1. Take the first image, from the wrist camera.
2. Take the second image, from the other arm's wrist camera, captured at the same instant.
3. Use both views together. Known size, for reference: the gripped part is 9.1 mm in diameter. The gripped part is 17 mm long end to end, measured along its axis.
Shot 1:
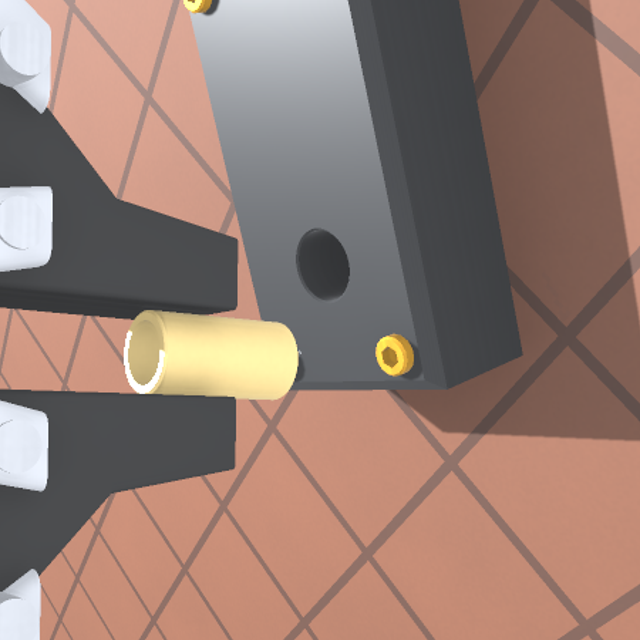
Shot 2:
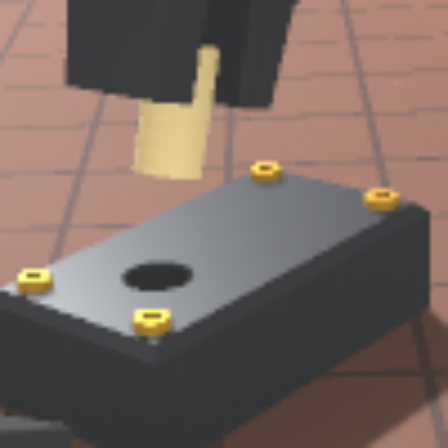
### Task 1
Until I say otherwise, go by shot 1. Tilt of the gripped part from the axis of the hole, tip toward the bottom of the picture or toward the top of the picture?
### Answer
down
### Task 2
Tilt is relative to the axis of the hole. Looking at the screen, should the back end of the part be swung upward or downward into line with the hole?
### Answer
downward
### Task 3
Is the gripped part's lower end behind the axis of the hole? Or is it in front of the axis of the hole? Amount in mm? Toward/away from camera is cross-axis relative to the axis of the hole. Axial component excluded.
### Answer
in front, 10 mm
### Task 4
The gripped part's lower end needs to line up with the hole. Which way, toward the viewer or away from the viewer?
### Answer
away
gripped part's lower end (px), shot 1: (273, 361)
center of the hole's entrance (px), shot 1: (322, 266)
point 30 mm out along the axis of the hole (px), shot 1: (143, 317)
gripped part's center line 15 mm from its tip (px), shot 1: (163, 354)
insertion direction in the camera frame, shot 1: [0.76, -0.29, 0.58]
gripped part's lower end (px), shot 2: (166, 174)
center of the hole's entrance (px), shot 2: (157, 276)
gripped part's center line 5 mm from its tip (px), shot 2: (172, 137)
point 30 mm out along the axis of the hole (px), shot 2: (145, 79)
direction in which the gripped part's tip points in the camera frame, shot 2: [-0.13, 0.98, 0.14]
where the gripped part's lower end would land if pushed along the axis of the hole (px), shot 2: (175, 314)
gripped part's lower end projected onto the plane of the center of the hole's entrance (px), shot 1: (391, 319)
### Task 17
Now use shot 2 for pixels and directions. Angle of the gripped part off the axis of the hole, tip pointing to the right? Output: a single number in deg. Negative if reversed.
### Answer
-12
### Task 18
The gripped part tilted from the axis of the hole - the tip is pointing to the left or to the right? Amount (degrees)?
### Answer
left, 12°
